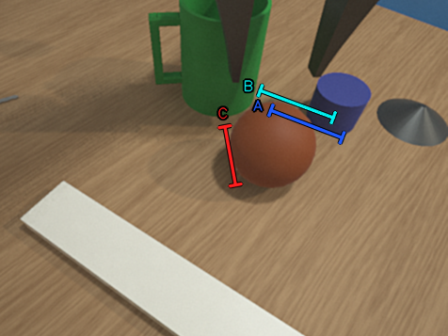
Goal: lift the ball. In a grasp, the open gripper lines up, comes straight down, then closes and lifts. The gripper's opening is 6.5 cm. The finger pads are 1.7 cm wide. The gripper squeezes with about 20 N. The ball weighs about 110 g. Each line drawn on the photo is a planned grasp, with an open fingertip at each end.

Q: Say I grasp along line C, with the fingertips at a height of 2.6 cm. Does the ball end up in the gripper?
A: No
